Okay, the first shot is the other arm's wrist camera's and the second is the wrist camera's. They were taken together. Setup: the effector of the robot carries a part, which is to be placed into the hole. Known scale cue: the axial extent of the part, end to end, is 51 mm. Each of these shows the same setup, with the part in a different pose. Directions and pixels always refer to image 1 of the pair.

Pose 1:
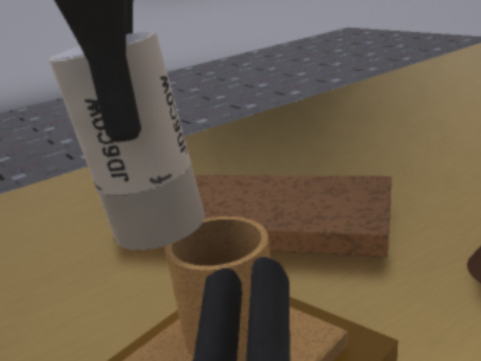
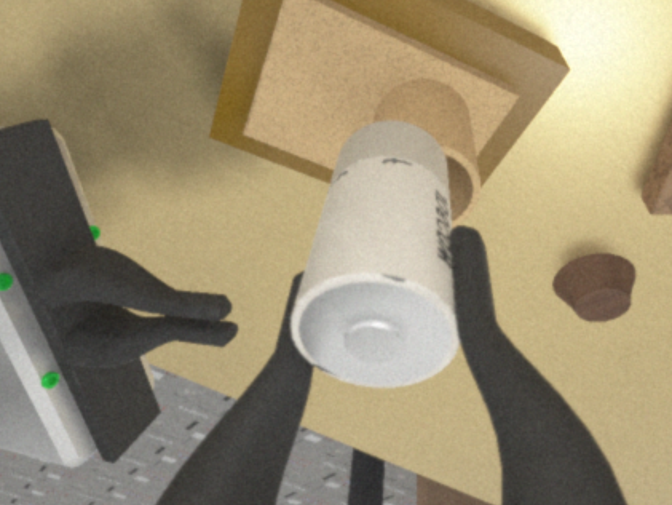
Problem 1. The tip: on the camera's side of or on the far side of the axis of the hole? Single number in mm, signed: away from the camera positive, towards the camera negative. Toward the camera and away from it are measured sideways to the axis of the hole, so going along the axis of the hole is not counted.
-1

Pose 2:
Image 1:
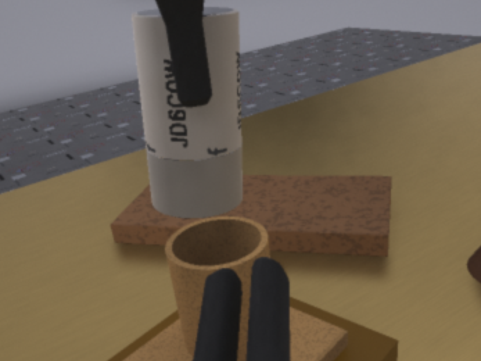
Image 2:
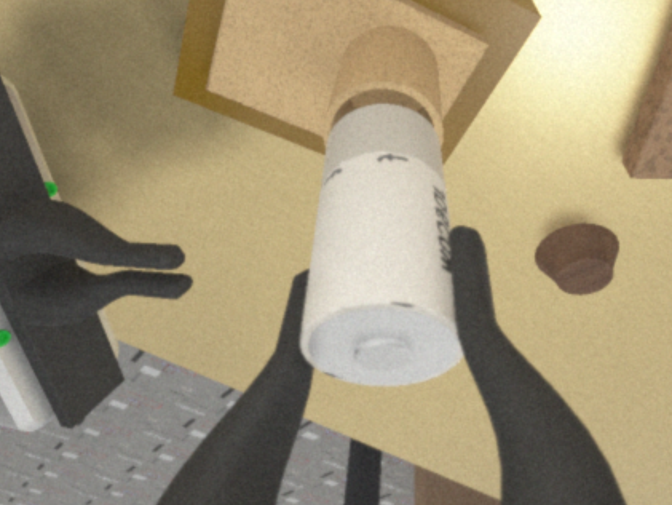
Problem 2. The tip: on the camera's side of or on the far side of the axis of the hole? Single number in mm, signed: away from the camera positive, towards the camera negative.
2
